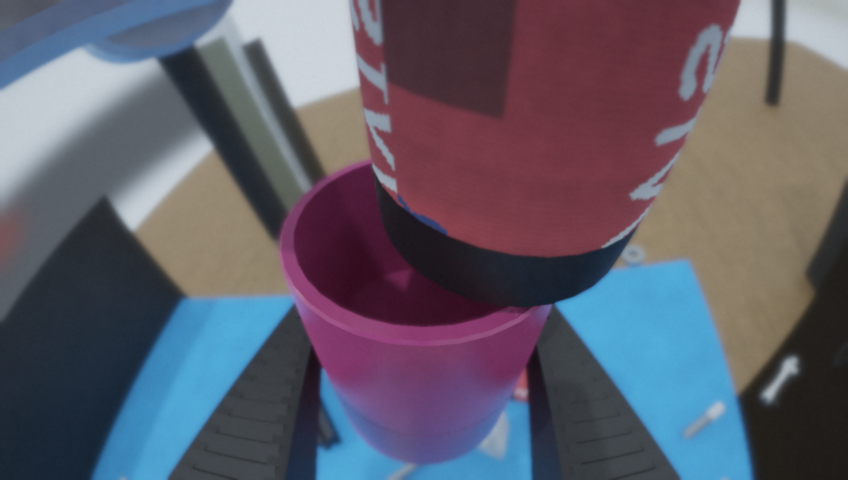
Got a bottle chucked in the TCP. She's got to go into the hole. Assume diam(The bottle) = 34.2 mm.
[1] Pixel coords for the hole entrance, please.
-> [423, 217]
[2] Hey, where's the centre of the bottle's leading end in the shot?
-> [504, 203]
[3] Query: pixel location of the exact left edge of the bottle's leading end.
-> [397, 194]
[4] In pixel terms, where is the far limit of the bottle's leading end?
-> [502, 139]
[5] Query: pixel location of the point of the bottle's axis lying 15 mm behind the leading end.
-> [522, 110]
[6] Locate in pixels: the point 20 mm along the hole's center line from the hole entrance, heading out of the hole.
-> [423, 79]
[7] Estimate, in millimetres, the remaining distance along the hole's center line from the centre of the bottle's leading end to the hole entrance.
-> 3 mm
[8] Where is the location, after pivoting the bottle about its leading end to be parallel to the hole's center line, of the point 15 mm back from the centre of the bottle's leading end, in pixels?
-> [519, 100]
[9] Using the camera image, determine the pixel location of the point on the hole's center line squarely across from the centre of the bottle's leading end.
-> [423, 200]
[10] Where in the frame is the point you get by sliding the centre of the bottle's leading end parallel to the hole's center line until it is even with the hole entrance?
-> [501, 220]
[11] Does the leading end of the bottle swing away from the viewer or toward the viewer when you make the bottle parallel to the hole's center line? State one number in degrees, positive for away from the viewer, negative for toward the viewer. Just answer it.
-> -11
